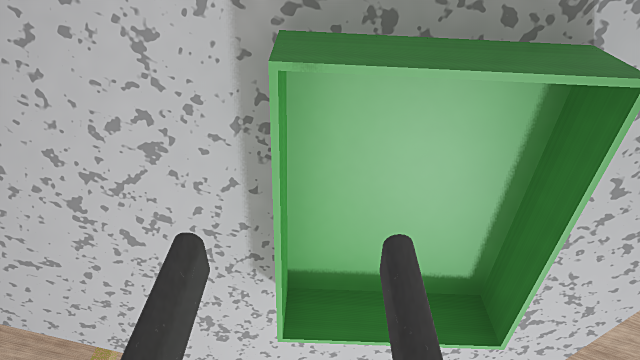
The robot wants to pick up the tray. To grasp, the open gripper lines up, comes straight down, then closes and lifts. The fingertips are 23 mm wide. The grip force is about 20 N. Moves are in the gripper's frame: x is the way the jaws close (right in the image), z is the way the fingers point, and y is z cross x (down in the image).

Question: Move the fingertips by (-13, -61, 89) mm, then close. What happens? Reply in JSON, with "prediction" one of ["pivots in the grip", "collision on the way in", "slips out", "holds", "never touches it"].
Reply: {"prediction": "never touches it"}

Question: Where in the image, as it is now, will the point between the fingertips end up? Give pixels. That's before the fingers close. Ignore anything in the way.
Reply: (273, 10)

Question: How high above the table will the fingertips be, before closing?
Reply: 30 mm
